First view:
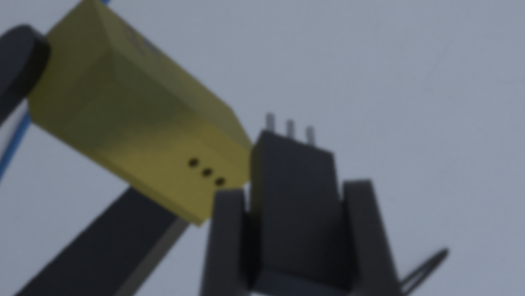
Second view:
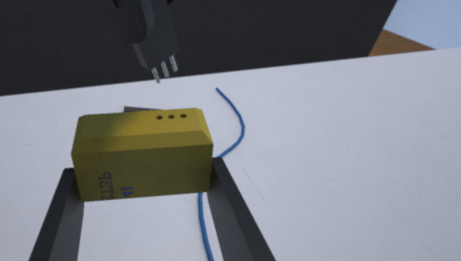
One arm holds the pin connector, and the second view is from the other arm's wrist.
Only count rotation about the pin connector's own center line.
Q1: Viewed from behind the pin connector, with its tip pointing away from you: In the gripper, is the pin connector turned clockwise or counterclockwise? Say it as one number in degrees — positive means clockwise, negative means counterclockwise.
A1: +27
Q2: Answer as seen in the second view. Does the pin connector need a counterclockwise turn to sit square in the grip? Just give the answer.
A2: Yes
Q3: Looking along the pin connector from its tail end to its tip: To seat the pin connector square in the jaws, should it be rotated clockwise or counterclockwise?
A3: Counterclockwise
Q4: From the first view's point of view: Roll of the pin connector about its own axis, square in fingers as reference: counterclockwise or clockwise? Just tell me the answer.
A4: Clockwise
